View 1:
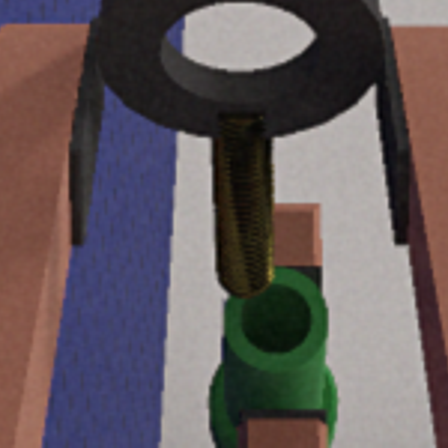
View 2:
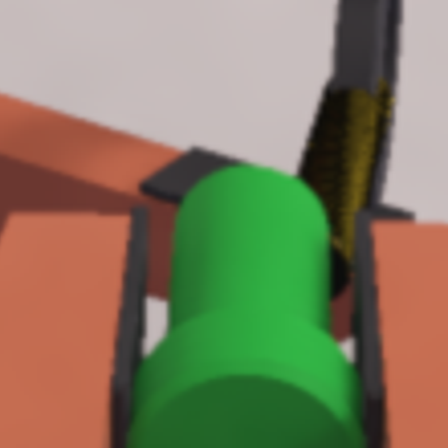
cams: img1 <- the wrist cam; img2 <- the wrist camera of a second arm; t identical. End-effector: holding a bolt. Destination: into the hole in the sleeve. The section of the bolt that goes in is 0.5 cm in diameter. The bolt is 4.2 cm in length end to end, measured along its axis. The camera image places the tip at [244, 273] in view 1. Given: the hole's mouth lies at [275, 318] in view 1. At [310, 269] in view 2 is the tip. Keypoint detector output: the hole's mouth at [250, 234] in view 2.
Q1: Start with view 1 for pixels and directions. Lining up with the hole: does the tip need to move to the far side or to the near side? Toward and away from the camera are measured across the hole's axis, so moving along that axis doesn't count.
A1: Near side
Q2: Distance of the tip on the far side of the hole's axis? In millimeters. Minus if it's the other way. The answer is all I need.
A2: 3.5
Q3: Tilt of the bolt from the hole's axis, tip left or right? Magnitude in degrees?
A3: Right, 1°
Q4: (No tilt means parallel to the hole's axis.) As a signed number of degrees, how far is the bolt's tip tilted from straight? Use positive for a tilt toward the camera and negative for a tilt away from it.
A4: +8°
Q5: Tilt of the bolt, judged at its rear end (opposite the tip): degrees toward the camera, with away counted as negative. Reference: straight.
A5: -8°
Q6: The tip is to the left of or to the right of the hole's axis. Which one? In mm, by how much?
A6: Left, 2.7 mm
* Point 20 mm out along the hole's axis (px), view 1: [279, 212]
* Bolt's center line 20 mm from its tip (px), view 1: [242, 130]
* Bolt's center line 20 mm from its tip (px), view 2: [349, 125]
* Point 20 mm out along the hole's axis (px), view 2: [254, 88]
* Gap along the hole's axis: 0.8 mm
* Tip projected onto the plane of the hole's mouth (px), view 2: [310, 276]
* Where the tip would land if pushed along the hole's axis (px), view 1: [244, 277]
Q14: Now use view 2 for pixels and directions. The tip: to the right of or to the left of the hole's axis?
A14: Right
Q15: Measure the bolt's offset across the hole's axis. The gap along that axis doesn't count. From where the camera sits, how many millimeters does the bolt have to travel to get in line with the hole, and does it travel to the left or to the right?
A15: 3.4 mm, to the left
